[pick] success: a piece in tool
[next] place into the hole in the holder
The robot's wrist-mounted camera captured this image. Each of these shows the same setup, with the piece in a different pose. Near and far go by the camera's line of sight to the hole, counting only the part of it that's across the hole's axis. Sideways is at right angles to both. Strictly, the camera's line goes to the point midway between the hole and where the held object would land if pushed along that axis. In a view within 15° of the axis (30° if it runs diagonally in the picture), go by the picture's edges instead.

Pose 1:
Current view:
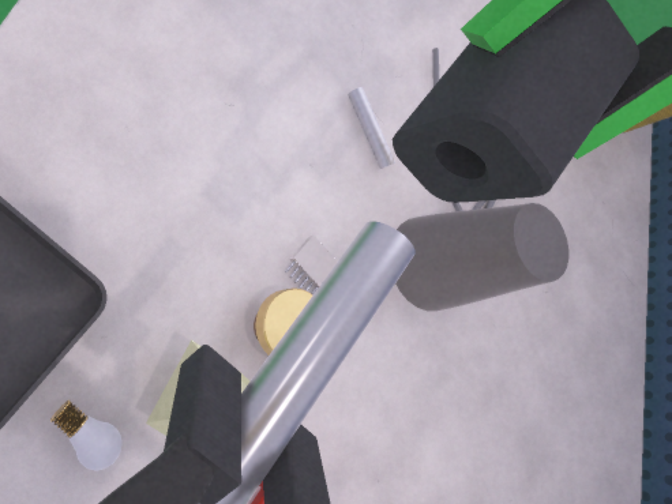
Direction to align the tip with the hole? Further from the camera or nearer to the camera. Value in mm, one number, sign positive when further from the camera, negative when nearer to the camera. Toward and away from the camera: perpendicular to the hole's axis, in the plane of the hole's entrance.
5.2
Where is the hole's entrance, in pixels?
(456, 164)

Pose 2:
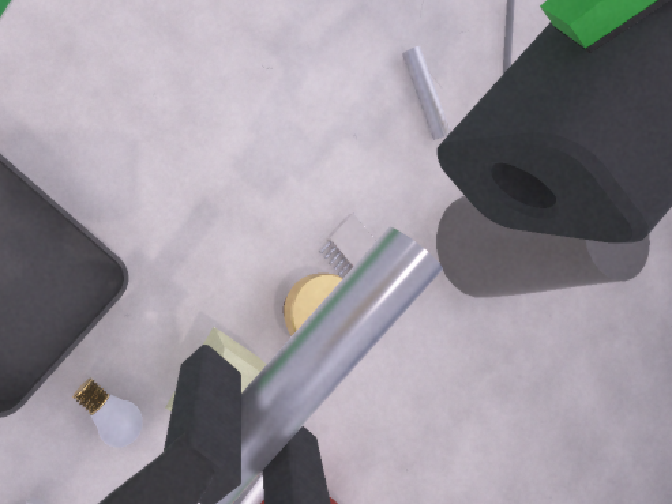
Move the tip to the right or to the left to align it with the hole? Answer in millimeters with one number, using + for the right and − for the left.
7.2
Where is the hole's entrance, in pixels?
(517, 191)

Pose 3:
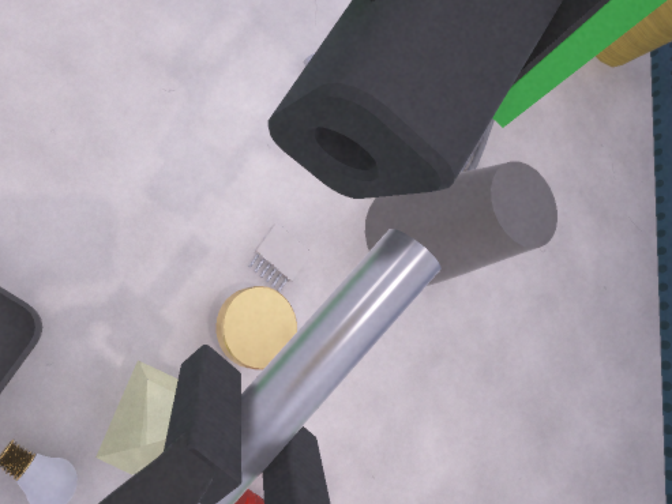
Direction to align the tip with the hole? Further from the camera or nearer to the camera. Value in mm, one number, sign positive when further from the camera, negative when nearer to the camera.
-14.8
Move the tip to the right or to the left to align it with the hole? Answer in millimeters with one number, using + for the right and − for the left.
-21.7
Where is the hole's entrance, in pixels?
(340, 155)

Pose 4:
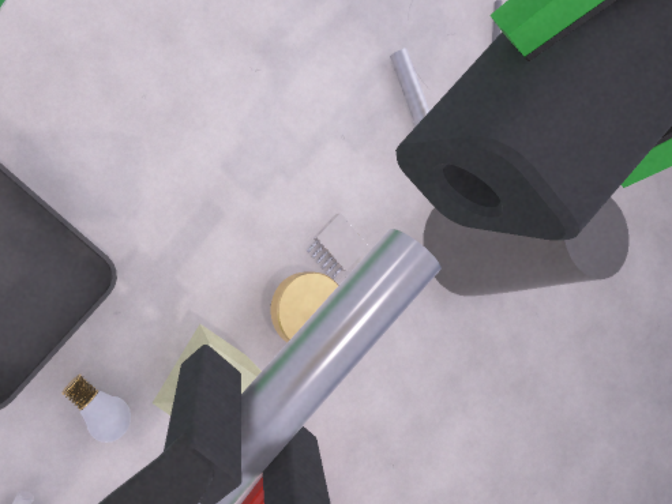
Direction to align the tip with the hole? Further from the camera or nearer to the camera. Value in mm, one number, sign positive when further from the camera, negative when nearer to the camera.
0.0
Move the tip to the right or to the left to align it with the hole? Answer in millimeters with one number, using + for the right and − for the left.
0.0
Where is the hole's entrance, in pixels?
(466, 191)

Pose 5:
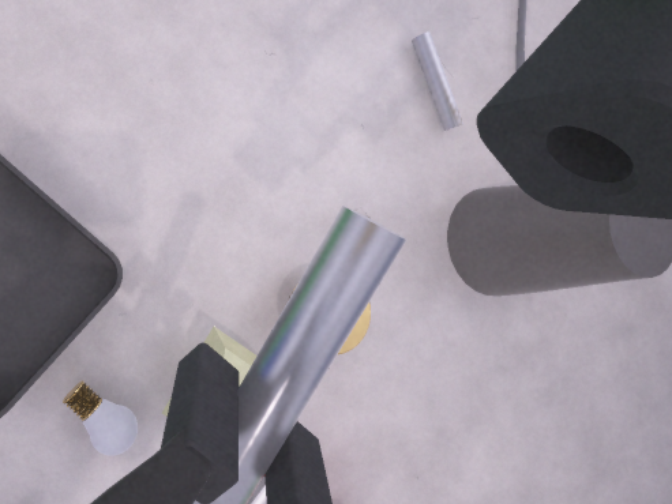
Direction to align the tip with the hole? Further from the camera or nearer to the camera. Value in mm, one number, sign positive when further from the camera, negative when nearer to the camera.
-4.9
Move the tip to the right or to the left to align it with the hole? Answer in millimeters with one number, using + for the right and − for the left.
18.8
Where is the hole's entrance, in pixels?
(580, 161)

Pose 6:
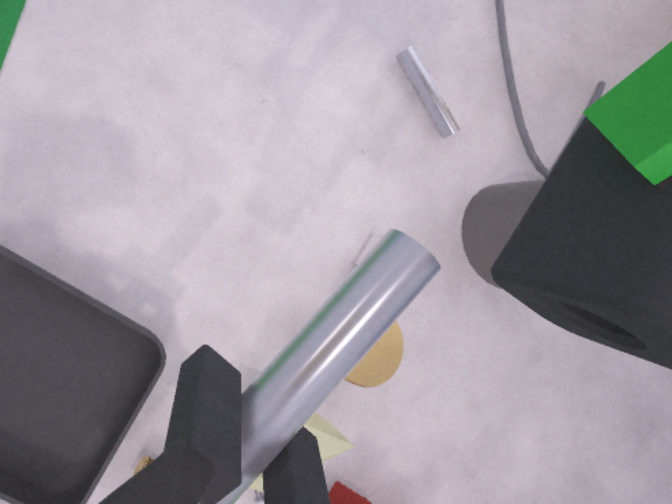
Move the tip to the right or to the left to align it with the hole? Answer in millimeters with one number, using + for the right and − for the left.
32.9
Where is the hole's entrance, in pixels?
(592, 324)
